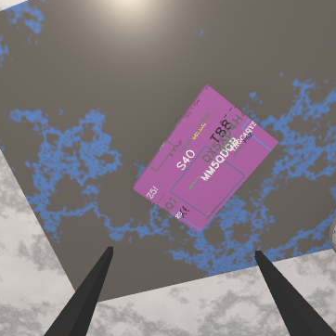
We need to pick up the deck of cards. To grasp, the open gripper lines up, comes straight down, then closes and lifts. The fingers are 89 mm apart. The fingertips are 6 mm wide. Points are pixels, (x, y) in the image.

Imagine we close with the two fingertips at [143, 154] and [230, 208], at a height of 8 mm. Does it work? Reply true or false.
true
